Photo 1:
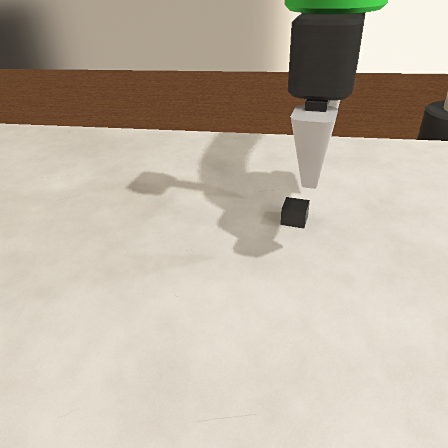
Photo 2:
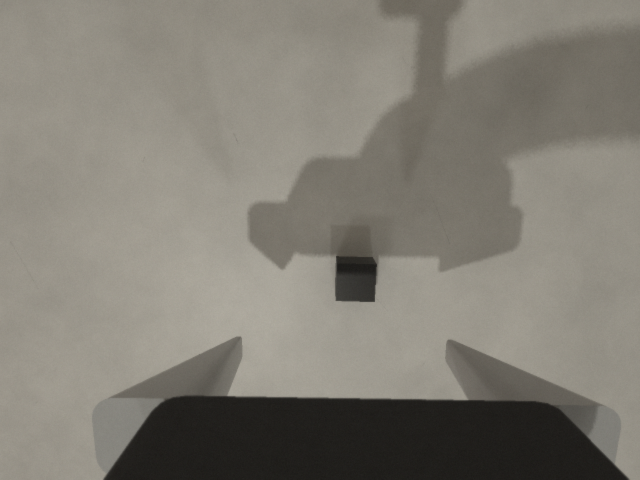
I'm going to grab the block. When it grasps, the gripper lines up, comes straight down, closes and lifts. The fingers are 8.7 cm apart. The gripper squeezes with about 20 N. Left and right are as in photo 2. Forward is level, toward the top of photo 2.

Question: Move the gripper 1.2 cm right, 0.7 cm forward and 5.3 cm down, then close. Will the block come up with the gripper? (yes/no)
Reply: yes
